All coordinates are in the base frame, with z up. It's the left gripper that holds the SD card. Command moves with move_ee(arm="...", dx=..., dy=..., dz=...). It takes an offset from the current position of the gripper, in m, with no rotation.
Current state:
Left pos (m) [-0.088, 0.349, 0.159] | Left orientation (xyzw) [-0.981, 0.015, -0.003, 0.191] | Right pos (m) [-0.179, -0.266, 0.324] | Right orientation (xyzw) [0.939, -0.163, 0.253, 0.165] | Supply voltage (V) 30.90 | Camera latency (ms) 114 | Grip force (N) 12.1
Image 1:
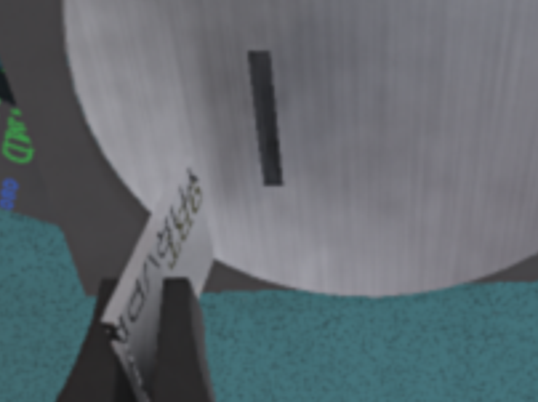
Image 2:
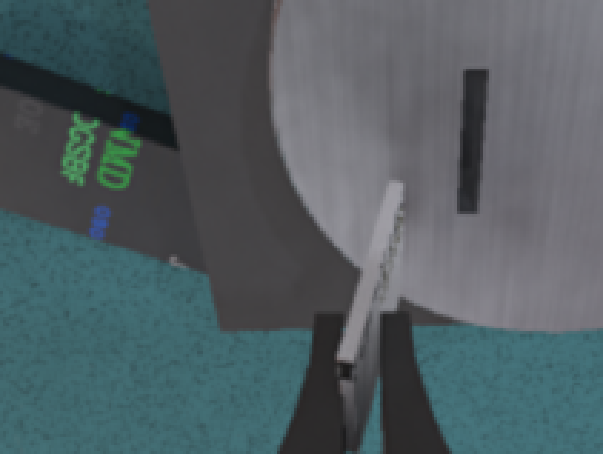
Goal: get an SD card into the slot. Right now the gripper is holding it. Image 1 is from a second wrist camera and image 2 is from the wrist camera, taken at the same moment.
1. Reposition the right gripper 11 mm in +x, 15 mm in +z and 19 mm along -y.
move_ee(arm="right", dx=0.011, dy=-0.019, dz=0.015)
